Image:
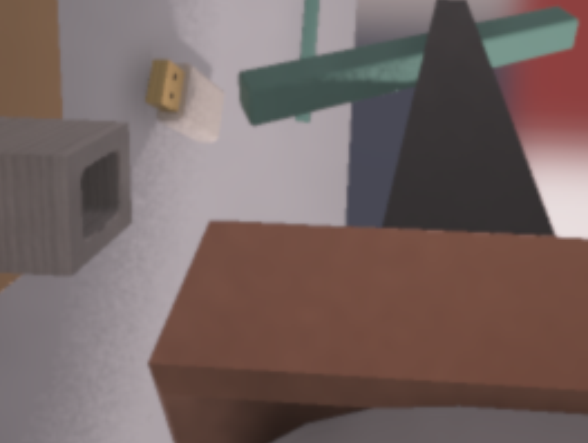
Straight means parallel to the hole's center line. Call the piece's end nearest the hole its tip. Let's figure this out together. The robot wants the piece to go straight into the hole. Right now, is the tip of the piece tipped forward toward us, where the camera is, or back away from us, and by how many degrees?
Forward toward us, 27.5 degrees.

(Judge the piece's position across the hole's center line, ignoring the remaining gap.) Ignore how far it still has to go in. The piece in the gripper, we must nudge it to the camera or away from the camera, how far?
To the camera, 37.7 mm.

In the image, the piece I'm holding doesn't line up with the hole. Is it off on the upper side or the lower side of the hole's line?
upper

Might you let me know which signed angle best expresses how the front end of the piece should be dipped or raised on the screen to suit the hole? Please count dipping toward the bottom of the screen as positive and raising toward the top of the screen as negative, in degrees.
-16.7°
